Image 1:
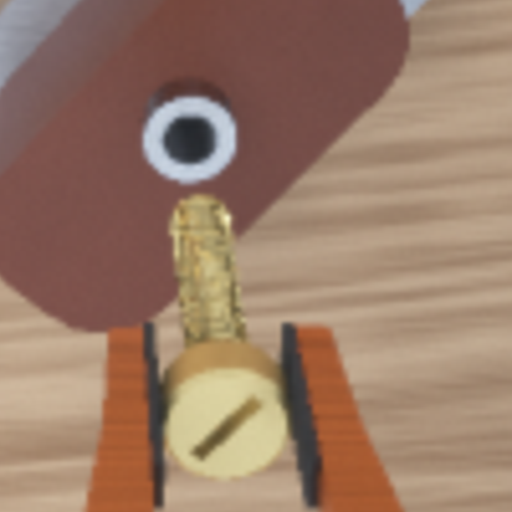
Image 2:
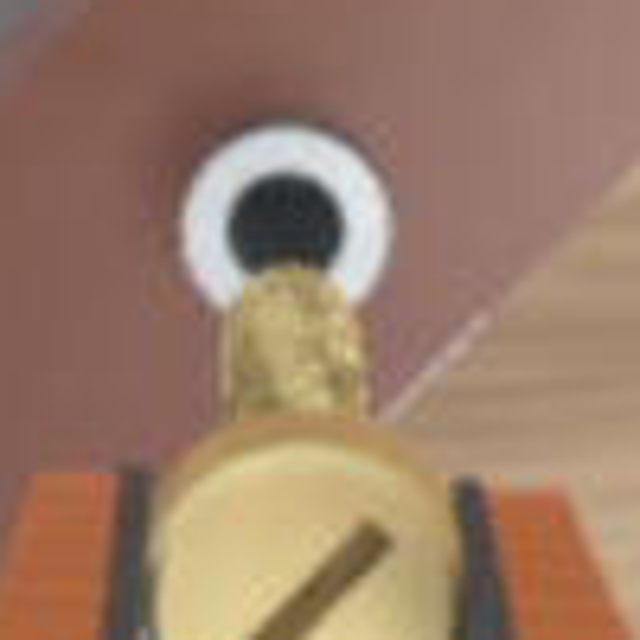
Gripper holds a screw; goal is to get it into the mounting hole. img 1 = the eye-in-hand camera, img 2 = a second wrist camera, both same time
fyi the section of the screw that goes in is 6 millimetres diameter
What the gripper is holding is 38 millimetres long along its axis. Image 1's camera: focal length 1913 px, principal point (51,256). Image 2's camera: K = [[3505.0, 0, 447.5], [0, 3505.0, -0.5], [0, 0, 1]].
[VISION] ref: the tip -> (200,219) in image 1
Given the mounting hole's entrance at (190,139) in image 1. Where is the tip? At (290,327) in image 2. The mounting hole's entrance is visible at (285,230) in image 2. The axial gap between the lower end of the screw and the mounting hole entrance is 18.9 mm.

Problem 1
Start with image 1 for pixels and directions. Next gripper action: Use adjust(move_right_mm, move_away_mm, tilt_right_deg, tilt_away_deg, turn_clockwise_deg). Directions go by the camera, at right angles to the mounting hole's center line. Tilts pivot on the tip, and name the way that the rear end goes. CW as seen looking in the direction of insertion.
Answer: adjust(0.0, 0.0, 0, 0, 0)
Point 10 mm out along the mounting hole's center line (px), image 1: (195,180)
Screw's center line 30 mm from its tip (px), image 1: (220,378)
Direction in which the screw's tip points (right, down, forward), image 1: [0.01, -0.49, 0.87]
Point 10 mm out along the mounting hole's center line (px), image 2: (288,279)
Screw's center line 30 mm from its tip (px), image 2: (301,536)
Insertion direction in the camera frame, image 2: [-0.06, -0.17, 0.98]
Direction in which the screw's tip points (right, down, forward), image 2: [-0.06, -0.16, 0.98]
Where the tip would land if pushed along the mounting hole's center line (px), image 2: (285,229)
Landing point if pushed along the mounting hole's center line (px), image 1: (190,140)
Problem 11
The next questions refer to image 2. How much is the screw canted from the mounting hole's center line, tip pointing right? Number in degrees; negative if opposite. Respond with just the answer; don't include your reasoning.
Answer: 0
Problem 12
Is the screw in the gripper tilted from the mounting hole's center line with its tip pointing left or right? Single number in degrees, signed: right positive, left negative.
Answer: 0
